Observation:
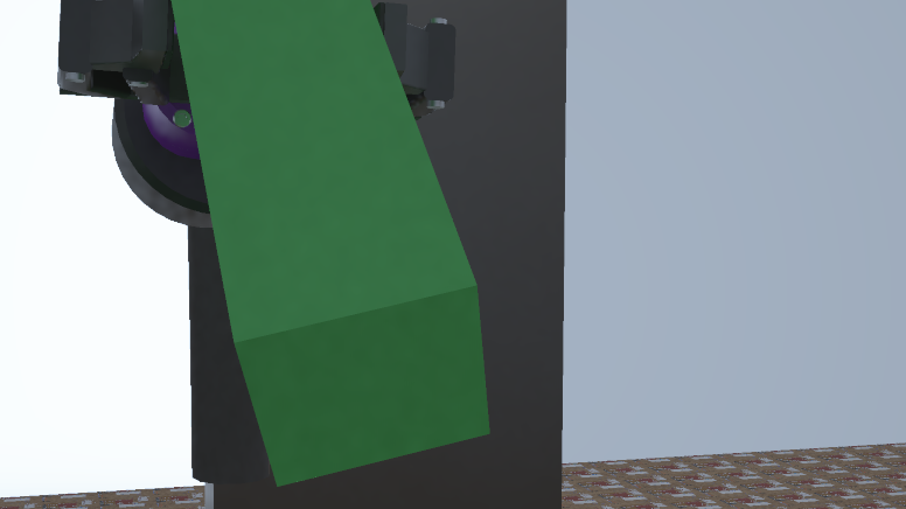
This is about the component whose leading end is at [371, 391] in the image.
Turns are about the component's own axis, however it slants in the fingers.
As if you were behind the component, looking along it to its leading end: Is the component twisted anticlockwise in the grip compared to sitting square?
no
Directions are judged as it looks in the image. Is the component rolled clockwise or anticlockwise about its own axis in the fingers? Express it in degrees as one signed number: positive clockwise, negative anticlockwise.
-17
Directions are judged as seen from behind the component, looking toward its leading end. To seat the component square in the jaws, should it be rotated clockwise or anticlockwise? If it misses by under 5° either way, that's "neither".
anticlockwise
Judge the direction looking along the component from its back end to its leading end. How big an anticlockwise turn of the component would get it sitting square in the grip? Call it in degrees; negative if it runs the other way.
+17
